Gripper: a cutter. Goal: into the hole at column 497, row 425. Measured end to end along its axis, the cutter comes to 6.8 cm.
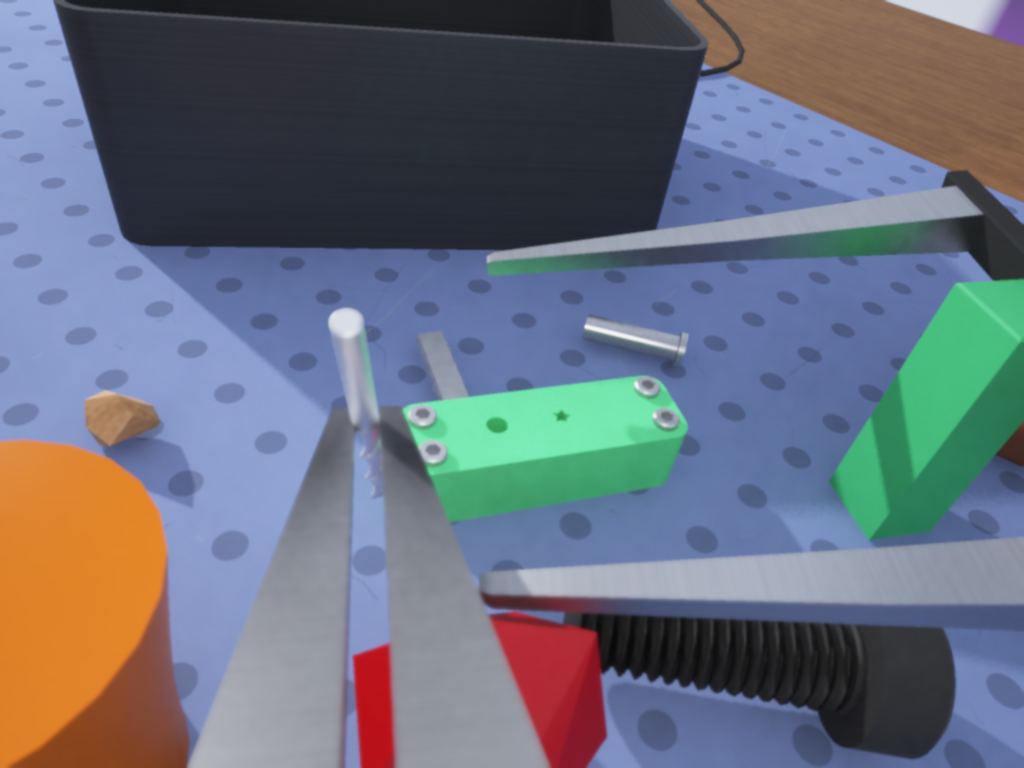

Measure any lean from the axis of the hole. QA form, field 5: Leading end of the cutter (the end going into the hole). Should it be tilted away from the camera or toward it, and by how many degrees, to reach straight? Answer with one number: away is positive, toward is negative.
-19°
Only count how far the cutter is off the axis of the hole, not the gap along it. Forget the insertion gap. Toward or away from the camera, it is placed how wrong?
Too much toward the camera
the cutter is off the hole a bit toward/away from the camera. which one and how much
toward, 22.9 mm
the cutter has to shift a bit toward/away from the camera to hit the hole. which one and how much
away, 22.9 mm
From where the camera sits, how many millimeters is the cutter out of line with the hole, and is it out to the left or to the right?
25.8 mm, to the left
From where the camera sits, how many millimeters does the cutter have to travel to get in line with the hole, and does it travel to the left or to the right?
25.8 mm, to the right
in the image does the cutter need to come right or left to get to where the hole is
right
